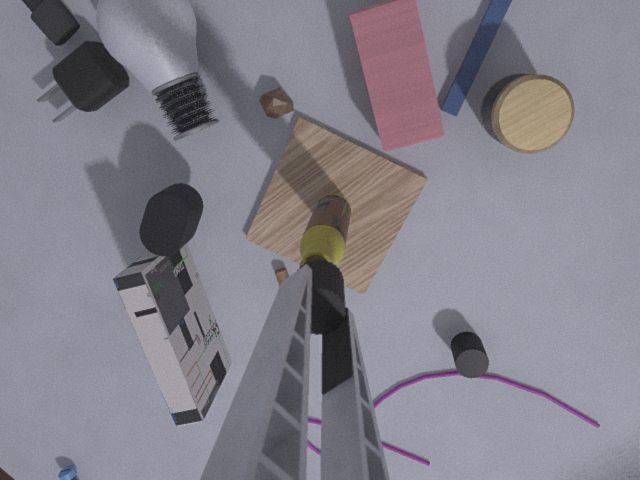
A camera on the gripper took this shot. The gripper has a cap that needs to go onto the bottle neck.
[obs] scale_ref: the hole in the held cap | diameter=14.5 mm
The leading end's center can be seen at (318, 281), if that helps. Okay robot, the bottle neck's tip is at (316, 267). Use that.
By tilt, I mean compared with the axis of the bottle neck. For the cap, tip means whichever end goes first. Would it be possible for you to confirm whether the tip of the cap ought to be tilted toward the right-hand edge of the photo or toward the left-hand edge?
It ought to be tilted toward the right-hand edge.
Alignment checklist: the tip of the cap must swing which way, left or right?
right
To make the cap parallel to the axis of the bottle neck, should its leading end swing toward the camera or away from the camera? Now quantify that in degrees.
Away, 5°
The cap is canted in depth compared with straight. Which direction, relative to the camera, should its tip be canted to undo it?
Away from the camera
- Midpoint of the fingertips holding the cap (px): (317, 298)
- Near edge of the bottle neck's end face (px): (320, 252)
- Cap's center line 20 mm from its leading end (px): (318, 310)
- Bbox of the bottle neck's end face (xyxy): [299, 251, 332, 282]
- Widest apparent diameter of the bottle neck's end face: 33 px
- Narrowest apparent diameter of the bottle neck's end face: 31 px
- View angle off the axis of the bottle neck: 22°
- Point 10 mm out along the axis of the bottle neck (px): (313, 277)
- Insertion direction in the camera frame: [0.10, -0.31, 0.94]
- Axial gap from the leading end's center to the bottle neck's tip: 13 mm
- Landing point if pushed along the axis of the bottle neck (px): (322, 268)
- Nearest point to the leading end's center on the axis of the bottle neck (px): (312, 279)
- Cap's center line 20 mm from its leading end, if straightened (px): (312, 304)
